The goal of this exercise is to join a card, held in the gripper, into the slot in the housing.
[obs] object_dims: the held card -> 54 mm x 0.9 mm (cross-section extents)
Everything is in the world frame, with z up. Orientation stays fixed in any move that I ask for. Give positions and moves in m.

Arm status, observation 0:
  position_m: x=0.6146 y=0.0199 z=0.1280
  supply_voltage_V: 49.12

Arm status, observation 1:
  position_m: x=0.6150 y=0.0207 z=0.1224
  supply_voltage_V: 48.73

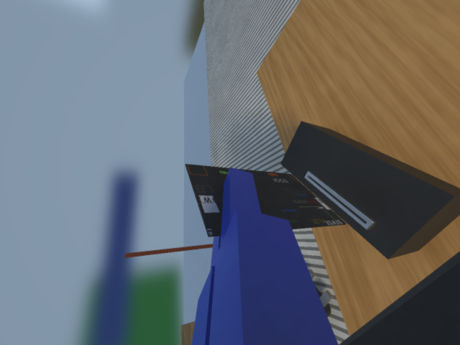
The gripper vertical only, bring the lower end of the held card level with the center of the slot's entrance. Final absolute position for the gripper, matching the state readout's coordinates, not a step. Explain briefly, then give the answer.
Now at x=0.6150 y=0.0207 z=0.1224
Move by x=0.0000 y=0.0000 z=-0.0201
x: 0.6150 + 0.0000 = 0.6150
y: 0.0207 + 0.0000 = 0.0207
z: 0.1224 - 0.0201 = 0.1023
=> x=0.6150 y=0.0207 z=0.1023
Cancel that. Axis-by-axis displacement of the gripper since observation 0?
x=0.0004 y=0.0008 z=-0.0056
